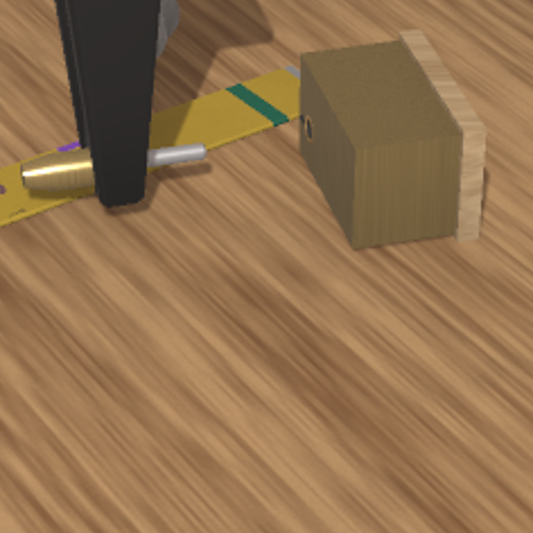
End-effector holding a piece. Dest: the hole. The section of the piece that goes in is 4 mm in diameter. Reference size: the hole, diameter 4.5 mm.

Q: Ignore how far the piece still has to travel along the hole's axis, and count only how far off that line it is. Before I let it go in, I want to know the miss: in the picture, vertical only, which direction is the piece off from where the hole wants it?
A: Down
